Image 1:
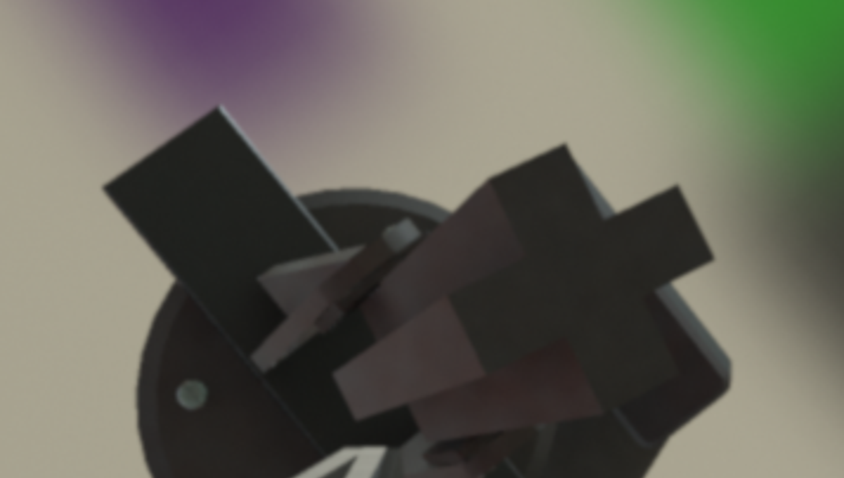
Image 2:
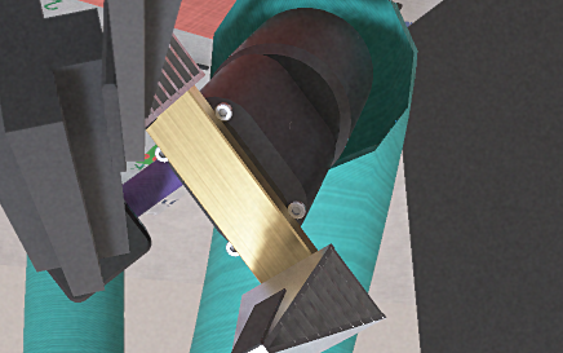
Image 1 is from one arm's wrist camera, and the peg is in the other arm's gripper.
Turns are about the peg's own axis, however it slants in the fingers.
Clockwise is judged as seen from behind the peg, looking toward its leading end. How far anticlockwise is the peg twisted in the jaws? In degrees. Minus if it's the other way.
+13

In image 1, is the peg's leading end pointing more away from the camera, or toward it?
toward

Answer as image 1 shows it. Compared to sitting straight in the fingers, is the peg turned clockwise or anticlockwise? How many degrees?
clockwise, 13°

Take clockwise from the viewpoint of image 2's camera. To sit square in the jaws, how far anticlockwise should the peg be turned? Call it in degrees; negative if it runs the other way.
-13

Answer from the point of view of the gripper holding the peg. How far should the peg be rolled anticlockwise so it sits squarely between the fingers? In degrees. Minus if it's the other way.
-13
